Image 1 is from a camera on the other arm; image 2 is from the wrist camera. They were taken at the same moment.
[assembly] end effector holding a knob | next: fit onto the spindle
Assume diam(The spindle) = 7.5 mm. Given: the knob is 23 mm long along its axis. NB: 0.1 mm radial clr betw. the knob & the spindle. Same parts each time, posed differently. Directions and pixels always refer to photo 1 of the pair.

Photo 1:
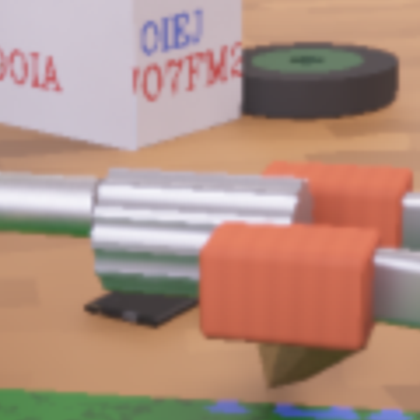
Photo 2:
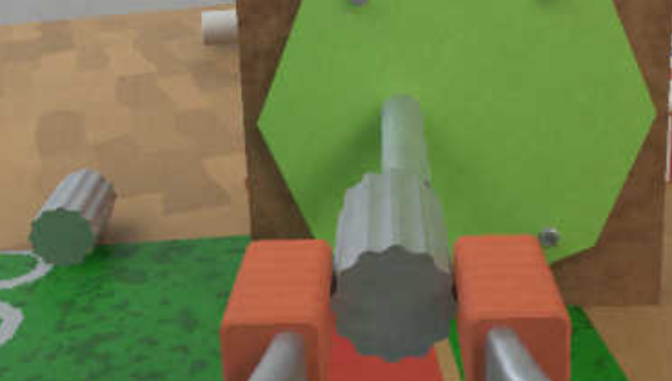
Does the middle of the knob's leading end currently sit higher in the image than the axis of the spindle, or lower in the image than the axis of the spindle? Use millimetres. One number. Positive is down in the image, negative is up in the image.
2.5
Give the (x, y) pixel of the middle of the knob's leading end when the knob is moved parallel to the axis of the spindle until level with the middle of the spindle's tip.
(94, 228)

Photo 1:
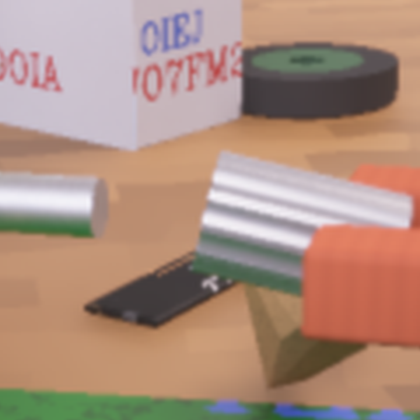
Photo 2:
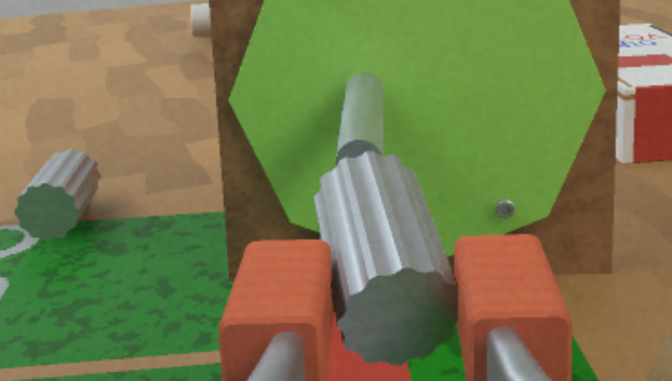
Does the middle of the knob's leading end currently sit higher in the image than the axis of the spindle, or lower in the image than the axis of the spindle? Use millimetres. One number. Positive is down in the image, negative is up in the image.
-0.5
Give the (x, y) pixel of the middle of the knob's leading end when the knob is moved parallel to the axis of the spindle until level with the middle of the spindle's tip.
(103, 204)
